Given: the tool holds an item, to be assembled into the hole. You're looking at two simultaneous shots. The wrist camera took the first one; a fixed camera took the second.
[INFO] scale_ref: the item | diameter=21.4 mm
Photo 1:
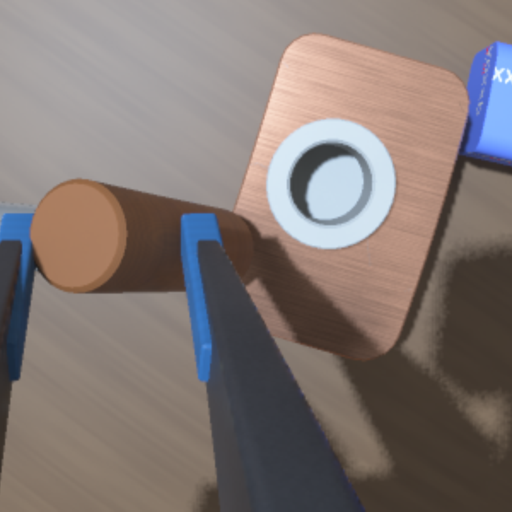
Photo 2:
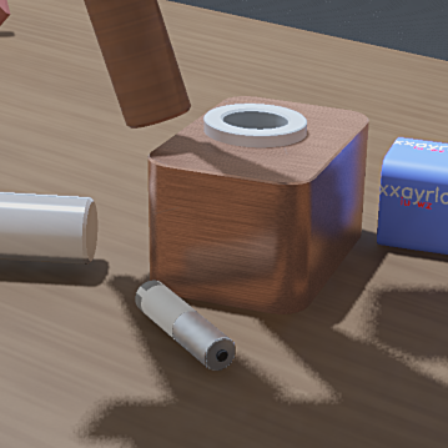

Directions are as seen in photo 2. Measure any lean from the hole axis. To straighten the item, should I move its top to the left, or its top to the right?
Top to the right
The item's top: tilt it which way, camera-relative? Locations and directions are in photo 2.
Toward the camera.
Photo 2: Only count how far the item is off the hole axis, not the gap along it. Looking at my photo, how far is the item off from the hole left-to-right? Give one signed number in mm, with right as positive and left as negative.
-31 mm
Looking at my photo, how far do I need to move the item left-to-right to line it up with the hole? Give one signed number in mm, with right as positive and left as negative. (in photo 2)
+31 mm
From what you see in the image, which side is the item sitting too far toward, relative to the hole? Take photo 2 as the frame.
The left
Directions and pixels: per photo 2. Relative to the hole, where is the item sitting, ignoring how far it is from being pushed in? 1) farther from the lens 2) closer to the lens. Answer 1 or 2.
2
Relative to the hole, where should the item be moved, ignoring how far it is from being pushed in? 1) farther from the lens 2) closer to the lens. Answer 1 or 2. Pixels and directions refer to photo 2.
1
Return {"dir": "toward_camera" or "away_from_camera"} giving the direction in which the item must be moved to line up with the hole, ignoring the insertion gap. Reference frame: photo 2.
{"dir": "away_from_camera"}
